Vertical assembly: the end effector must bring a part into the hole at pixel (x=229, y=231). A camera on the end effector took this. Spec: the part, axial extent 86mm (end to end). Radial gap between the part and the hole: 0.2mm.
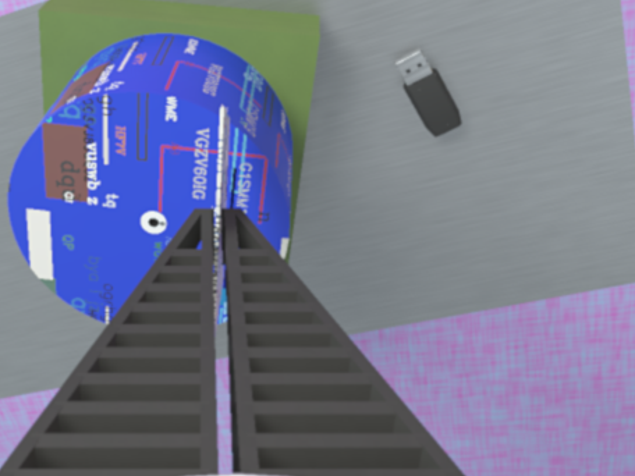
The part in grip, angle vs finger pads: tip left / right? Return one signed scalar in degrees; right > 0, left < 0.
3

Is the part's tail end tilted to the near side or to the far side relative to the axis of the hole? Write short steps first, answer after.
If it were straight, the part would be seen about 31° from end-on
It's seen about 4° from end-on
Its tail end leans 31 - 4 = 27° to the near side, so its tip points to the far side
Answer: Near side

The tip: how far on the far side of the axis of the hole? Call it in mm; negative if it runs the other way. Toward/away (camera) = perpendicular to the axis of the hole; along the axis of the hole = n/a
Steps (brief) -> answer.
Tip at (225, 199), hole at (229, 231)
Gap along the axis ≈ 19.2 mm
Pushed straight in, it lands at (230, 171)
Its miss has a component of 58.5 px to the near side
Scale that way ≈ 2.32 px/mm
Offset = 58.5 / 2.32 = 25.2 mm
Answer: -25.2

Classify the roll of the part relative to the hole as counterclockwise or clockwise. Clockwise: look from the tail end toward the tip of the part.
Counterclockwise
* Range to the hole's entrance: 28.8 cm
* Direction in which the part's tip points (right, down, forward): [0.05, -0.05, 1.00]
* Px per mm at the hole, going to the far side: 2.2
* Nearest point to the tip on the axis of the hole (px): (224, 260)
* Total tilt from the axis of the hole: 27°
